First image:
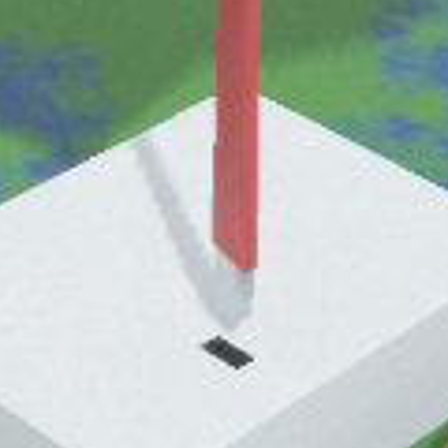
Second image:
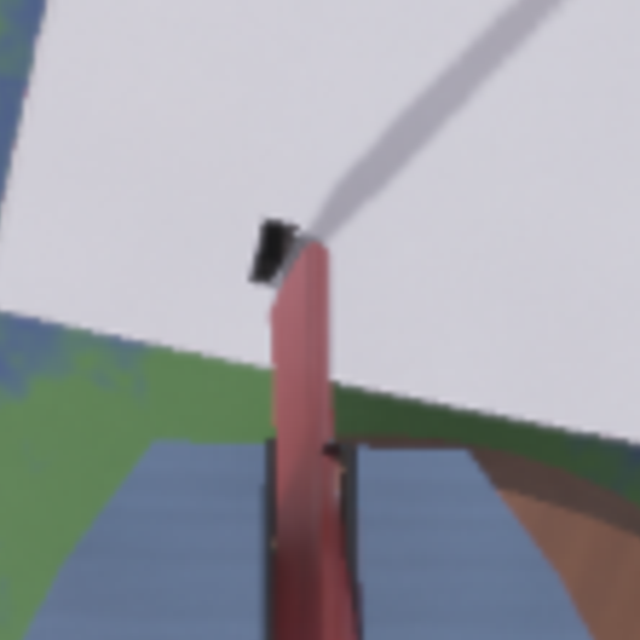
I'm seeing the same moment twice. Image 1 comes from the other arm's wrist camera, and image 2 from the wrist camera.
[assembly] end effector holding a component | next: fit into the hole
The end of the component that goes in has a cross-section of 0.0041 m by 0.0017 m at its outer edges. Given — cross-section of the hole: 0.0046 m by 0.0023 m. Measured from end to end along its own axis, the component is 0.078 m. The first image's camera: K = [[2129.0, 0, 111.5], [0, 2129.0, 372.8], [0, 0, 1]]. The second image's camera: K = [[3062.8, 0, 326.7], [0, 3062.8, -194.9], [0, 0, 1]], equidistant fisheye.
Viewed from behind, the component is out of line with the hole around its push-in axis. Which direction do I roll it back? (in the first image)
Counterclockwise

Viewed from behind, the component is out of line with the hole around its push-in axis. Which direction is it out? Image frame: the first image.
Clockwise

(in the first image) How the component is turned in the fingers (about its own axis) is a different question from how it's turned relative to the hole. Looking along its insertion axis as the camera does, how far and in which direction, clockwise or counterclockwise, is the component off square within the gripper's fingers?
It's 28° clockwise off square in the fingers.

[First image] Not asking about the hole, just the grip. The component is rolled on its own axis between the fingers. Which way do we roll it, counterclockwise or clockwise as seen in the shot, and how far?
Counterclockwise, 28°

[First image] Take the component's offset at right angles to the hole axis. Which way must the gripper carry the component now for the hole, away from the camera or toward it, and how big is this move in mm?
Toward the camera, 1.7 mm.

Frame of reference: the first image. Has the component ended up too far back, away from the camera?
Yes

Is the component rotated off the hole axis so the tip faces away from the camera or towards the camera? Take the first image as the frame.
Away

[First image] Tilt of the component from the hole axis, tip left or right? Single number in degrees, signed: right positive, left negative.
2

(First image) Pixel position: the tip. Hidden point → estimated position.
(232, 308)

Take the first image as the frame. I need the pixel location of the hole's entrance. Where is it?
(227, 352)

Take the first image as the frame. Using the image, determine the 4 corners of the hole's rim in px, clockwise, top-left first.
(200, 346), (217, 336), (254, 358), (237, 369)

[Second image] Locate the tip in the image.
(299, 259)

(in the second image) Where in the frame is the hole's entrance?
(273, 253)

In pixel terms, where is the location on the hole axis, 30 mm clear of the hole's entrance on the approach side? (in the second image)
(293, 383)

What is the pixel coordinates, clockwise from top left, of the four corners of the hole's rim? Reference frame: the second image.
(265, 219), (296, 226), (281, 287), (250, 280)

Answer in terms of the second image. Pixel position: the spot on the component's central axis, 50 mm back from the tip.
(306, 500)

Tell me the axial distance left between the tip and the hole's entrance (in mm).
3.8 mm

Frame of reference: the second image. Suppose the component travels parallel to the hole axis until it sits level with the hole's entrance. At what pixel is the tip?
(296, 245)

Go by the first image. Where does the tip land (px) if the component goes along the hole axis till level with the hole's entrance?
(231, 341)
